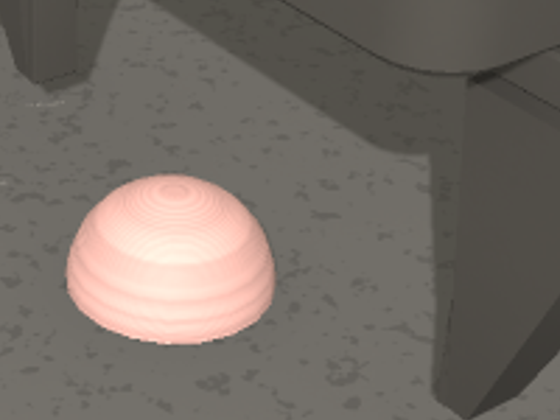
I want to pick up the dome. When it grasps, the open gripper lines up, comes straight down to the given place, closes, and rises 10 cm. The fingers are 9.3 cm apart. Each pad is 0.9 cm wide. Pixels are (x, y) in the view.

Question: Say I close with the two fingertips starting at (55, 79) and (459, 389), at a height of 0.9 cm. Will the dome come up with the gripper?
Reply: No
